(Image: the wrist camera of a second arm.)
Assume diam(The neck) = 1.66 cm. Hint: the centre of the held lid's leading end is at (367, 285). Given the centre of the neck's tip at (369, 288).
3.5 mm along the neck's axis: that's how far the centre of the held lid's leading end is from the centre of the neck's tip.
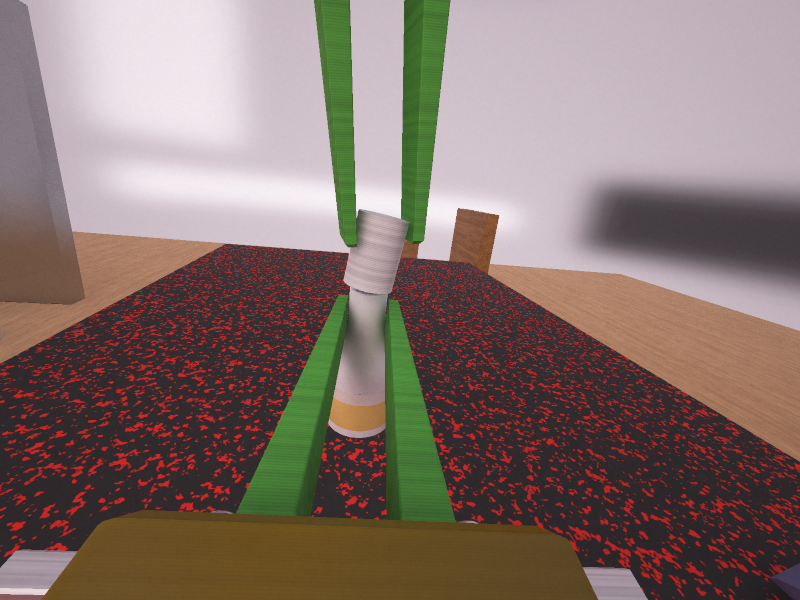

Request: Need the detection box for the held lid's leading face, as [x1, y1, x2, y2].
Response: [343, 277, 391, 294]

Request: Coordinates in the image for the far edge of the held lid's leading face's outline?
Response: (368, 279)

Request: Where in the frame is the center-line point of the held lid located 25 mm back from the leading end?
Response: (381, 225)

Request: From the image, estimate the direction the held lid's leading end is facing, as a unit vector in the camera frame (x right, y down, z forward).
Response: [-0.25, 0.92, 0.31]

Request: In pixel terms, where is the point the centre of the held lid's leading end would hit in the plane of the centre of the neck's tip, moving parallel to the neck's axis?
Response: (367, 293)

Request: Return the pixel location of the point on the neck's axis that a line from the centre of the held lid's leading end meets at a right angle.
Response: (369, 280)

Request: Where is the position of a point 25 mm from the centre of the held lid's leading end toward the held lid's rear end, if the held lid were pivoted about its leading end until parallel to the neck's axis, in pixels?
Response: (372, 224)

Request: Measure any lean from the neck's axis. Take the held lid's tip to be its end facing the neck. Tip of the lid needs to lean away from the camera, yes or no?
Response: Yes

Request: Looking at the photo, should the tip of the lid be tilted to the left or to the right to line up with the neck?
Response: To the right.

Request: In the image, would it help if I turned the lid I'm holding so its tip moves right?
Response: Yes

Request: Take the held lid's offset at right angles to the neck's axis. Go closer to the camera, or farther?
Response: Farther.

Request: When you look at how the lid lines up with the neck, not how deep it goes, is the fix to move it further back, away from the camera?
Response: Yes
